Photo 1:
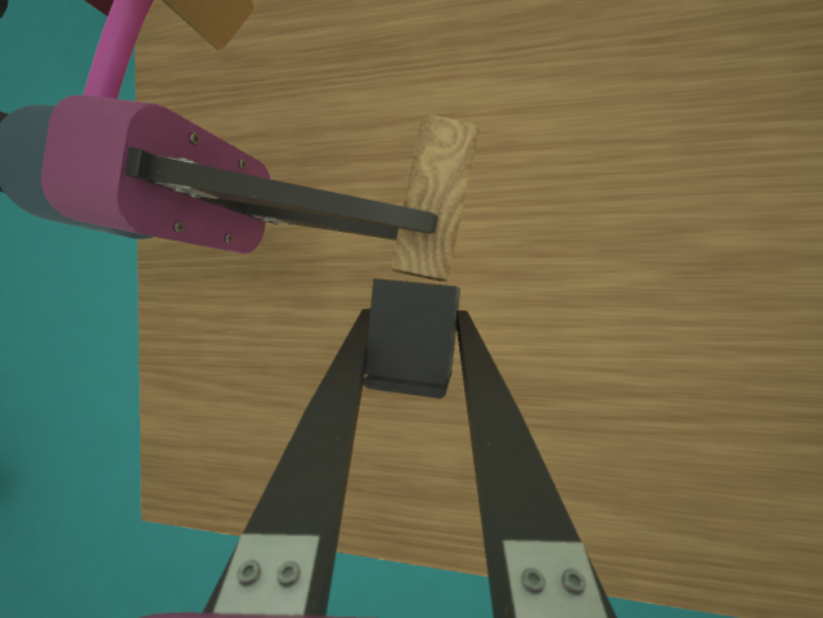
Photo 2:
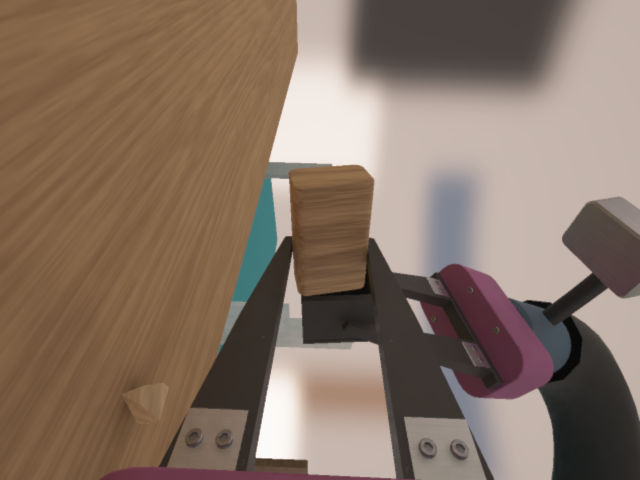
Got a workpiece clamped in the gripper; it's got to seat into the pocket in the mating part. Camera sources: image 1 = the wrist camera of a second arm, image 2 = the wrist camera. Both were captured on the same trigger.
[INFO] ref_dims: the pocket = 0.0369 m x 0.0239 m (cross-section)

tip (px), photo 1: (418, 276)
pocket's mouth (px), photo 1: (421, 283)
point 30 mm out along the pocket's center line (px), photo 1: (429, 210)
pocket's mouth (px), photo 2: (339, 278)
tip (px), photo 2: (328, 278)
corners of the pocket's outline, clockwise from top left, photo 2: (306, 265), (368, 263), (376, 294), (307, 296)
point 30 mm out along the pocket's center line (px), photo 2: (342, 237)
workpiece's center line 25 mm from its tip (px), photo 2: (329, 240)
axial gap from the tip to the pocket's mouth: 3.3 mm
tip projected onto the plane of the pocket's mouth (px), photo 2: (328, 282)
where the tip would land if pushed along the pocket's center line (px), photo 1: (417, 283)
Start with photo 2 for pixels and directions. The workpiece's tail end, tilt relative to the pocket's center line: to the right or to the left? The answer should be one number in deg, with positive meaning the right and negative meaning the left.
-1
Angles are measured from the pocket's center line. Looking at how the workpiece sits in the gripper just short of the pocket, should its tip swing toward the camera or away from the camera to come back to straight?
Its tip should swing 6° away from the camera.
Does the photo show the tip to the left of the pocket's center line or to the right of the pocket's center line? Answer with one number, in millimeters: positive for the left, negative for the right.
6.3
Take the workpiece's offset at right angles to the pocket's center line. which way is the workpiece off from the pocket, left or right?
left
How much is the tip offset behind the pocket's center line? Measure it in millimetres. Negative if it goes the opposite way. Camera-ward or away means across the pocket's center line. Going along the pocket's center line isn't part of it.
-3.5
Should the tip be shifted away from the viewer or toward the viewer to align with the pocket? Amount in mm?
3.5 mm away
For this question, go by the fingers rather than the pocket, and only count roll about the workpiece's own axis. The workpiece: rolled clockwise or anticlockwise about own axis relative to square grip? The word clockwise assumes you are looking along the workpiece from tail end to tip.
anticlockwise
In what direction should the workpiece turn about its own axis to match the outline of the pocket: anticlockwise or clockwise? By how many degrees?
9° clockwise
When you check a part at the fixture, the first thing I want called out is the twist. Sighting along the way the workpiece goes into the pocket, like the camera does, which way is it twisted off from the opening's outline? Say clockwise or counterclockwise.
counterclockwise
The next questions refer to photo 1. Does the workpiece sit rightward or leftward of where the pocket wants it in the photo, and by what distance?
Leftward, 1.8 mm
